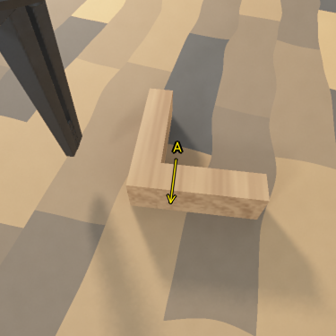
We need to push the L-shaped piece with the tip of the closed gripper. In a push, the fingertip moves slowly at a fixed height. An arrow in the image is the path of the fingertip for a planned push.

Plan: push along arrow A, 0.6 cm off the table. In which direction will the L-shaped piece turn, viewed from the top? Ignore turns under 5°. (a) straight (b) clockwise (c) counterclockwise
a

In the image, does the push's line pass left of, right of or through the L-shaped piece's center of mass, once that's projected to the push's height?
Through it

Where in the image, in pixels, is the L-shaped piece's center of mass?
[176, 163]

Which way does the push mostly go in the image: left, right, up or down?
down

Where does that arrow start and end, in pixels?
From [176, 159] to [170, 202]
